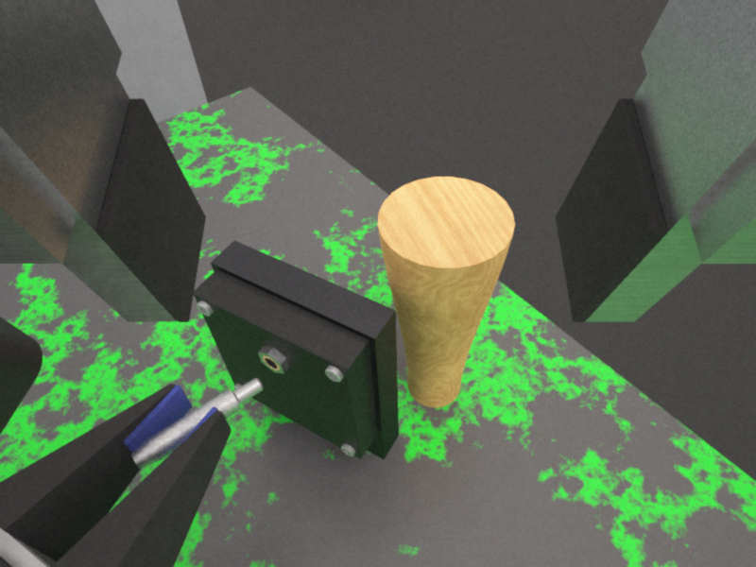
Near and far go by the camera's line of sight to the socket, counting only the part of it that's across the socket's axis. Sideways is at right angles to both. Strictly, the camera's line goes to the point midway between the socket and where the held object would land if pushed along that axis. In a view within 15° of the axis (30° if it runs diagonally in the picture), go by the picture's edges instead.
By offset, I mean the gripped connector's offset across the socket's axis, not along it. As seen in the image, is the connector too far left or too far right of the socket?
Too far right

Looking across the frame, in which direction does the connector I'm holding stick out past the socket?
To the right.

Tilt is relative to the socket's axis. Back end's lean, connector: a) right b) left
b

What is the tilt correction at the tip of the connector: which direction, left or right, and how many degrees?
Left, 19°

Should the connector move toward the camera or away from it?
toward

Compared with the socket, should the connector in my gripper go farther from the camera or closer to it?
It should go closer to the camera.
